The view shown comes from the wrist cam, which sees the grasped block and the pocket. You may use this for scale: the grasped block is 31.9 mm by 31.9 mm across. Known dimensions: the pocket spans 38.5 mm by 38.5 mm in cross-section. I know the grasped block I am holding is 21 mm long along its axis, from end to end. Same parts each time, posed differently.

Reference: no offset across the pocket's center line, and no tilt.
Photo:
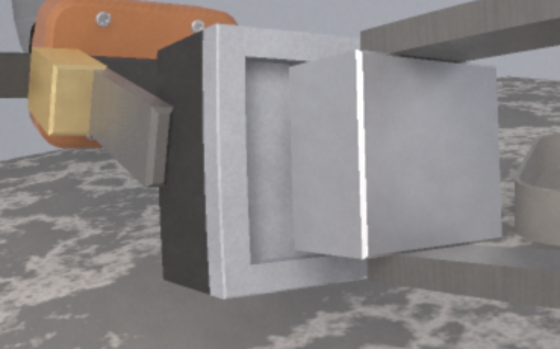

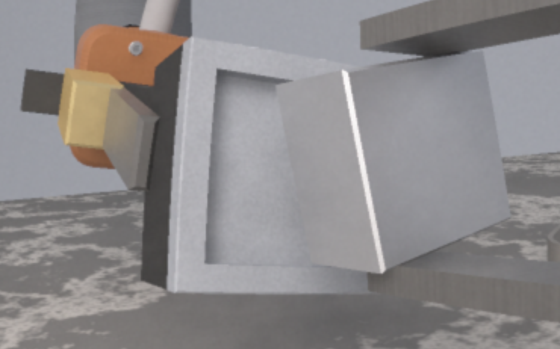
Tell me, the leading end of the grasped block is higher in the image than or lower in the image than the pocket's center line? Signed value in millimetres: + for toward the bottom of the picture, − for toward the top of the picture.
-1
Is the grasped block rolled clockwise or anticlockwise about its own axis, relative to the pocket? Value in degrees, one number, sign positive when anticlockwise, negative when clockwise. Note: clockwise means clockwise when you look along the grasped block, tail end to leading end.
+18
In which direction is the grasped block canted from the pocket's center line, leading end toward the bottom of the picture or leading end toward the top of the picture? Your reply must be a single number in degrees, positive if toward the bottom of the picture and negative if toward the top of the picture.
-4
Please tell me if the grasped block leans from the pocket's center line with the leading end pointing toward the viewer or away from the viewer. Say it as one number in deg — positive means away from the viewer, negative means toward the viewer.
-7
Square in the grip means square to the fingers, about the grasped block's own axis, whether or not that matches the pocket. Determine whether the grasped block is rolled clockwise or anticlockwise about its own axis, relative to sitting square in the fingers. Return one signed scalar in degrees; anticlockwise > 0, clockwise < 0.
+11
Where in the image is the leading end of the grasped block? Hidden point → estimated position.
(361, 156)
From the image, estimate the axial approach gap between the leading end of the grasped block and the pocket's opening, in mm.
18

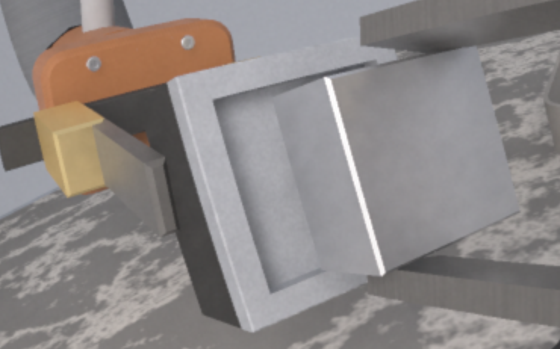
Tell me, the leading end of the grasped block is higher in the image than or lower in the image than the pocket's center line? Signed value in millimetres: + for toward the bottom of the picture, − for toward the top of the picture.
-1
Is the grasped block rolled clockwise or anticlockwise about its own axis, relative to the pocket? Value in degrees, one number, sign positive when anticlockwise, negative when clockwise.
0
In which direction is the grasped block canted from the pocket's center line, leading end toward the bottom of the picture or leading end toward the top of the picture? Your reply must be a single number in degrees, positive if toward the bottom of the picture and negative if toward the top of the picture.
0
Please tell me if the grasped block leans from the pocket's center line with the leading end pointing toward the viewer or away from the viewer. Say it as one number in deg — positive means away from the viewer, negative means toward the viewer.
0
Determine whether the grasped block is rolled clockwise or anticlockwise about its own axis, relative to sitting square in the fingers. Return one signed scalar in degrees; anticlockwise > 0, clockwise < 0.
+15
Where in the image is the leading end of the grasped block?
(367, 160)
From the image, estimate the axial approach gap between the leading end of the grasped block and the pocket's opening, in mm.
12

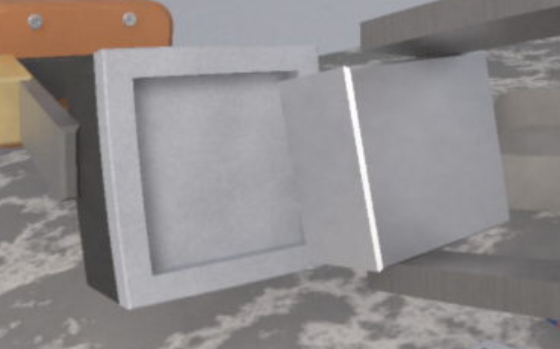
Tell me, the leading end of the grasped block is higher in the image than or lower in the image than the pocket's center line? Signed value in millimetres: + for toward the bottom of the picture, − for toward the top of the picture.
-2
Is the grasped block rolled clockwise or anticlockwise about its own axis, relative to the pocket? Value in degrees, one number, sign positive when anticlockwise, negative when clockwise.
+5
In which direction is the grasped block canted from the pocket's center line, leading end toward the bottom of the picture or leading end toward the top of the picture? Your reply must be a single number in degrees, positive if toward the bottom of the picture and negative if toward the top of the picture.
+2
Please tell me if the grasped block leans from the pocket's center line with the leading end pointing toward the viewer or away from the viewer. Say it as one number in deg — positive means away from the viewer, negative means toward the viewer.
0
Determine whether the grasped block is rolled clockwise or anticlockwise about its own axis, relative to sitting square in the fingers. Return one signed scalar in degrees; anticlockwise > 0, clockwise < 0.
+10
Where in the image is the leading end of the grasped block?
(361, 156)
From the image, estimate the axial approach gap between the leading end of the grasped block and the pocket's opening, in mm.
25

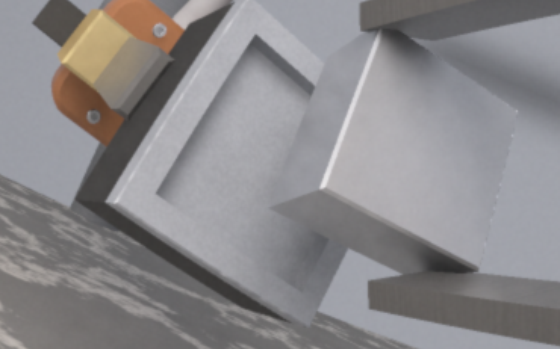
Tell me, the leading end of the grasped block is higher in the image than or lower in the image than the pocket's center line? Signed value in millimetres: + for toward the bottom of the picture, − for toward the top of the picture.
+1
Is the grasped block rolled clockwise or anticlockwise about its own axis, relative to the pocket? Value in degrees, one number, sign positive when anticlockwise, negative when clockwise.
+6
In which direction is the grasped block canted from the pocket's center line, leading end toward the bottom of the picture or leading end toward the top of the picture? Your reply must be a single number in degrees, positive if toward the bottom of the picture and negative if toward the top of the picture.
+10
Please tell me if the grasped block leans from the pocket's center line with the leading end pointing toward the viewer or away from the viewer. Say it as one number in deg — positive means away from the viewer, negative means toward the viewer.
+6
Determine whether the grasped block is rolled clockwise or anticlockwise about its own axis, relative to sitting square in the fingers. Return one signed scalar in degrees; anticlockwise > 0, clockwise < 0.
-29
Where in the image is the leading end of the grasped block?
(368, 168)
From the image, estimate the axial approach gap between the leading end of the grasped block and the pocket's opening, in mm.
19

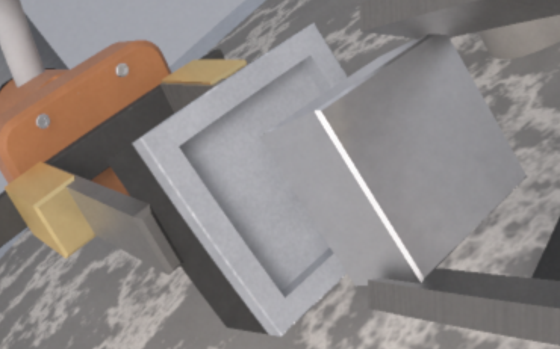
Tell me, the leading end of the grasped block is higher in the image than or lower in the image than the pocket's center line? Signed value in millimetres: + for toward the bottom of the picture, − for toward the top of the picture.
+3
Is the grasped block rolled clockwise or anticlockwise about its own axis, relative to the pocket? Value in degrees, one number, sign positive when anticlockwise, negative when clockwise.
-2
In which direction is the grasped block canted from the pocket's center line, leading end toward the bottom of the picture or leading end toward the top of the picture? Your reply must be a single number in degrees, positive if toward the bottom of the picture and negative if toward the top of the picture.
+1
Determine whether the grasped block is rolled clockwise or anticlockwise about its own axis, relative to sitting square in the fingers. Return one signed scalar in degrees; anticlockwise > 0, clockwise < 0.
+30
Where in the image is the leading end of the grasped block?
(366, 166)
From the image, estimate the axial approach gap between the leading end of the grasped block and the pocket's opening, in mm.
24

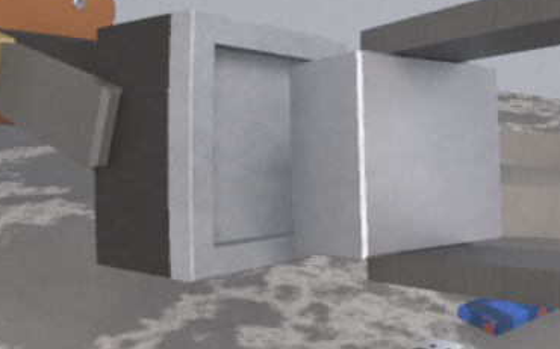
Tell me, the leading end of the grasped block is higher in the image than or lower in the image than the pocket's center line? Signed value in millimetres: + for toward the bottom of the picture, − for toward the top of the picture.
+2
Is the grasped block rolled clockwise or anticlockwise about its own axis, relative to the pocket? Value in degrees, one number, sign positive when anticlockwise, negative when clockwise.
0
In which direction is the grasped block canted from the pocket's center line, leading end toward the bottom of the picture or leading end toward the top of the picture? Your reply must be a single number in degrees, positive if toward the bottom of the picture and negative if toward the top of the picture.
+2
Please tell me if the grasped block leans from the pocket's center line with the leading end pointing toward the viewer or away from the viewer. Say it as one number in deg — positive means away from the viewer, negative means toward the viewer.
+19
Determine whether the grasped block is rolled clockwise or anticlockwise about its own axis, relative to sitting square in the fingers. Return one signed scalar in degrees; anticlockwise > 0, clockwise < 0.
0
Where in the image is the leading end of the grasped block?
(361, 157)
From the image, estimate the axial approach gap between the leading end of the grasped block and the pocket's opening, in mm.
22
